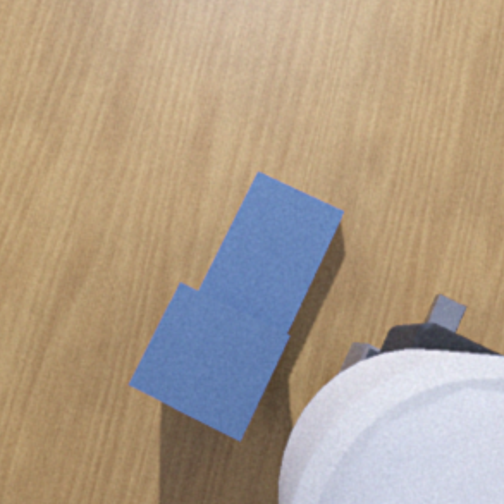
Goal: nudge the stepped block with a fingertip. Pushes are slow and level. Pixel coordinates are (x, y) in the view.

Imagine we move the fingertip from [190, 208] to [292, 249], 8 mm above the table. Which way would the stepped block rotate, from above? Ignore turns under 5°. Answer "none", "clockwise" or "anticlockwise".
clockwise
